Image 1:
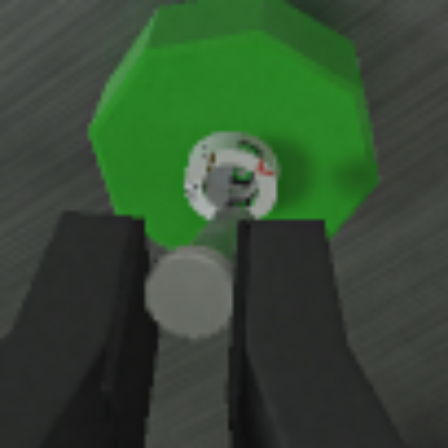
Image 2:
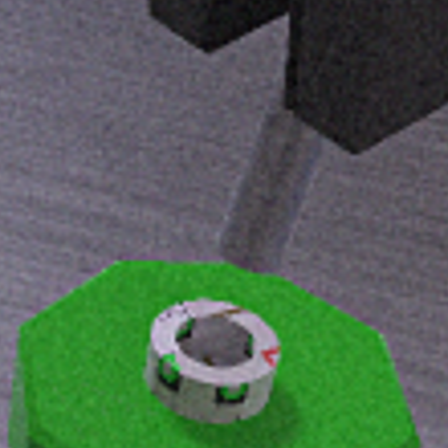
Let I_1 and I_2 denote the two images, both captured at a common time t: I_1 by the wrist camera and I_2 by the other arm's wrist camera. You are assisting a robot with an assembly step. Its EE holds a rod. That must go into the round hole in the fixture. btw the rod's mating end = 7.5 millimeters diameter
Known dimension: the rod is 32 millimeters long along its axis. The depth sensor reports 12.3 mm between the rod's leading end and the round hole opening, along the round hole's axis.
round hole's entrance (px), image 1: [230, 188]
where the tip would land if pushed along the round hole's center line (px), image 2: [227, 345]

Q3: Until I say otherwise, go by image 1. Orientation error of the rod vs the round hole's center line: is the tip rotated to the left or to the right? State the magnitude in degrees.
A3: 7.9° right

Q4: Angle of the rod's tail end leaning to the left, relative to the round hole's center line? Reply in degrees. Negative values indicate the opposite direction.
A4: 7.9

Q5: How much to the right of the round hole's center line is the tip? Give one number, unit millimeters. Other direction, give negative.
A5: 1.2

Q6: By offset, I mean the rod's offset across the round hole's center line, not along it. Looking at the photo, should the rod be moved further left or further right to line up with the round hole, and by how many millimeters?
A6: Further left, 1.2 mm
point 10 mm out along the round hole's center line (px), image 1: [226, 224]
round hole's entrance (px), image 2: [215, 341]
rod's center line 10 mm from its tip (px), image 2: [278, 175]

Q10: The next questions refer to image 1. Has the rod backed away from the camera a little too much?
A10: No

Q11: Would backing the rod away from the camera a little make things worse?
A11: No
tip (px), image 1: [234, 229]
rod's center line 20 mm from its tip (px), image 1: [208, 268]
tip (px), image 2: [246, 259]

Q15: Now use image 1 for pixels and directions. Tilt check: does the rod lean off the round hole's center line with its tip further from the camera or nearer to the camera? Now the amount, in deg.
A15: 19.6° further
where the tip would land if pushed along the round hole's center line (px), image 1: [238, 184]
